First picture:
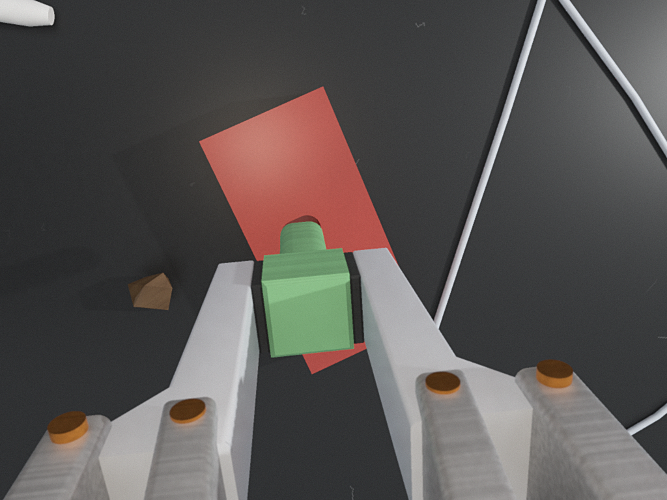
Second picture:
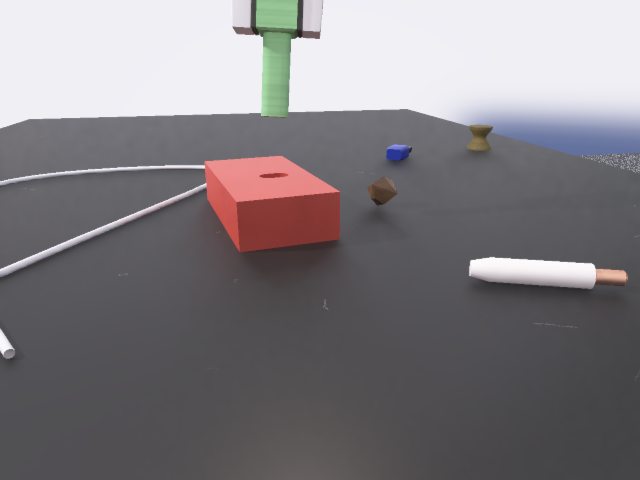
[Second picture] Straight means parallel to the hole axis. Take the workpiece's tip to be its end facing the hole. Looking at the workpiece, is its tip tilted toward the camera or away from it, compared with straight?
toward
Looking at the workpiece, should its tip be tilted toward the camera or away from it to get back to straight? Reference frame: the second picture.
away
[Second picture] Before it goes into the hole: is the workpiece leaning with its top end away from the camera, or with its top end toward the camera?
away
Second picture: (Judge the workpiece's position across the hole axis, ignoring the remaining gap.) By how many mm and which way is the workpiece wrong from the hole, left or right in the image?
1.5 mm right
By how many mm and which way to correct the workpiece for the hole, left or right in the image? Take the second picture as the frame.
1.5 mm left
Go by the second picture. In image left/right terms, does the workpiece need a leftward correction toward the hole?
Yes
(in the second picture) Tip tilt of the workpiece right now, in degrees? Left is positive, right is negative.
+4°
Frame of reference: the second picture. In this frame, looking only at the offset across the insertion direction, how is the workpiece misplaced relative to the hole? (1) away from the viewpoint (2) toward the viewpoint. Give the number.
2
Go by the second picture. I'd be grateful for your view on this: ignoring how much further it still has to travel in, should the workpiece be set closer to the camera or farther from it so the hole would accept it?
farther
